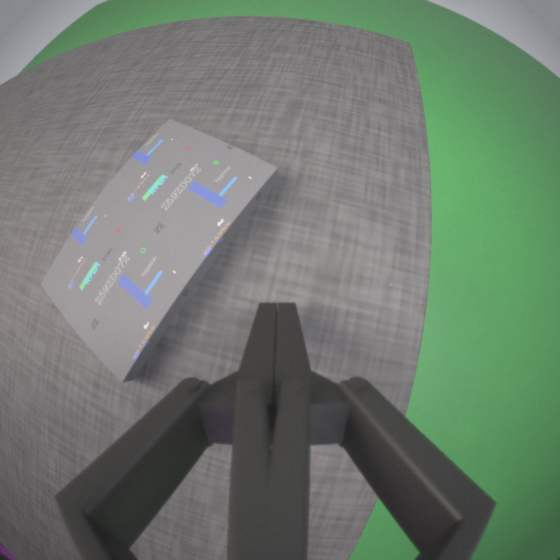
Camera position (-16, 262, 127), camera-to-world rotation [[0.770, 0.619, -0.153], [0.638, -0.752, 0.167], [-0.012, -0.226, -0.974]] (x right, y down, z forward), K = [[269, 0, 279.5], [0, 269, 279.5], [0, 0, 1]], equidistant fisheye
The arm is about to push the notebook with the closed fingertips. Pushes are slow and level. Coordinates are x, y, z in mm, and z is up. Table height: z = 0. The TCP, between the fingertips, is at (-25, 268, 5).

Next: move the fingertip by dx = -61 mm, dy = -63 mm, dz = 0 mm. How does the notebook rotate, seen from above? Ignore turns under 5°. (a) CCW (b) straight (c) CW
c

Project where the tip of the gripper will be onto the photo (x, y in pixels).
(111, 332)

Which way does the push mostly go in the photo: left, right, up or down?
left
